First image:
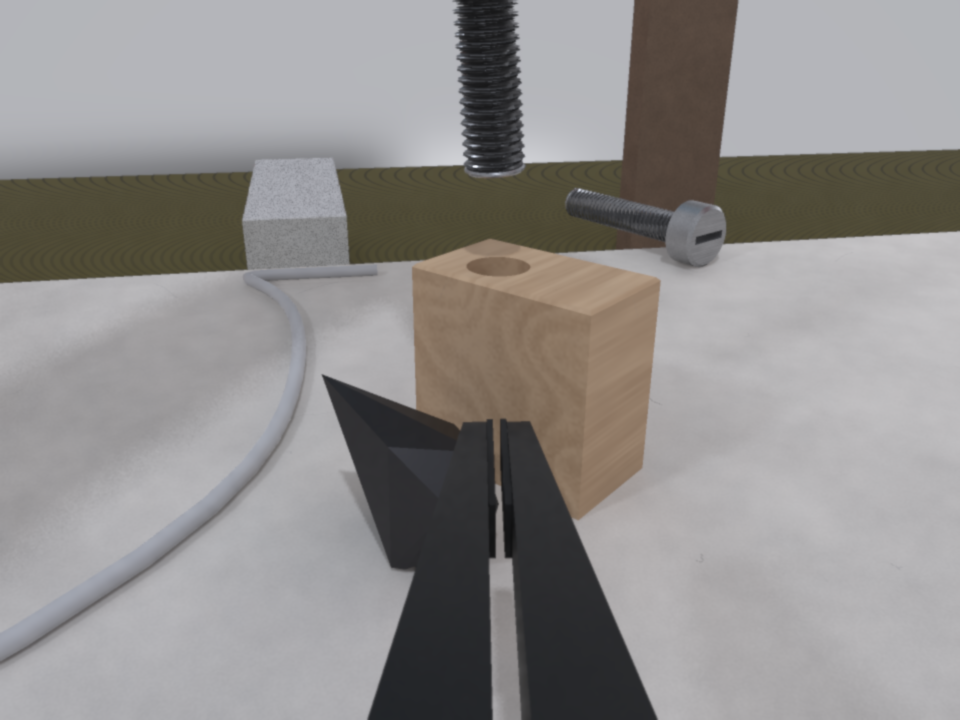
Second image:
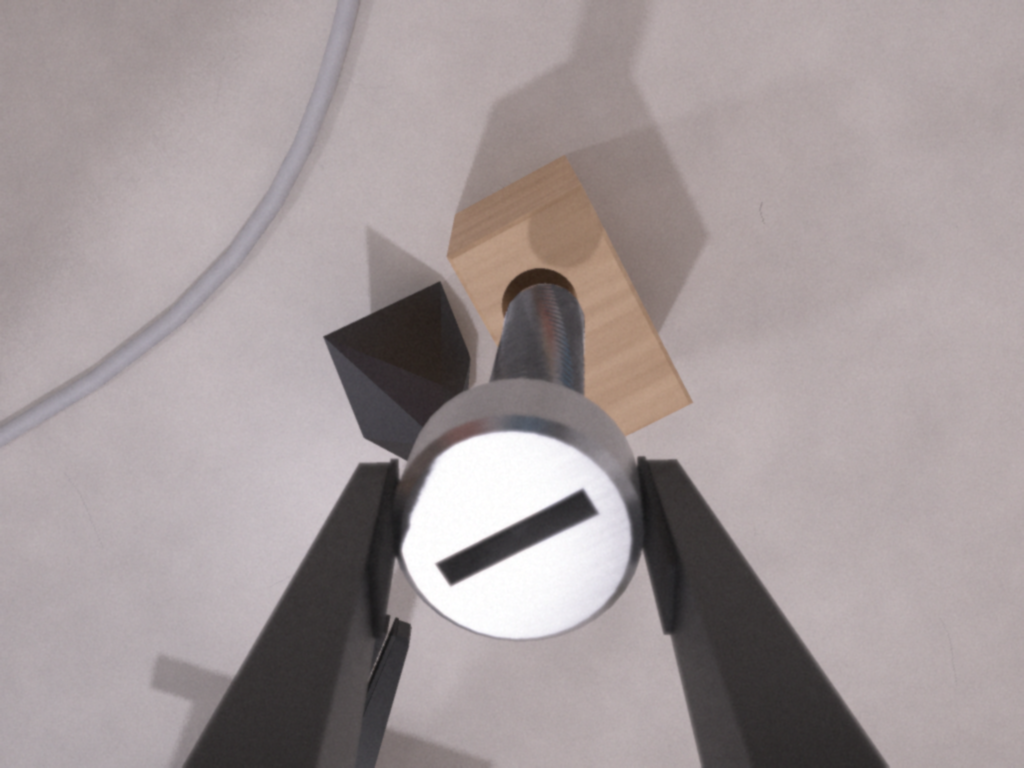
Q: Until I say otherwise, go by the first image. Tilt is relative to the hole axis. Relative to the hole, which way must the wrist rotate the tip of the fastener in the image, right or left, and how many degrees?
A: Left, 4 degrees
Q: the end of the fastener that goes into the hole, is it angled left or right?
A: right
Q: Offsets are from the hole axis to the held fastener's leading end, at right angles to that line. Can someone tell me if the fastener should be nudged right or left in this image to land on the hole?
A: It should be nudged right.
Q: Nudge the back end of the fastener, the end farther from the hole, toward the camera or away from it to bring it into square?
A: Away from it
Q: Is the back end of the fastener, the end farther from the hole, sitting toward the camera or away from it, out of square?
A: Toward the camera
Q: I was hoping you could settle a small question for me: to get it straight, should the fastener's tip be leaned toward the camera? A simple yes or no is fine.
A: Yes
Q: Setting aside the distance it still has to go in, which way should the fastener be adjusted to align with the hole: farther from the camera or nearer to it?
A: Nearer
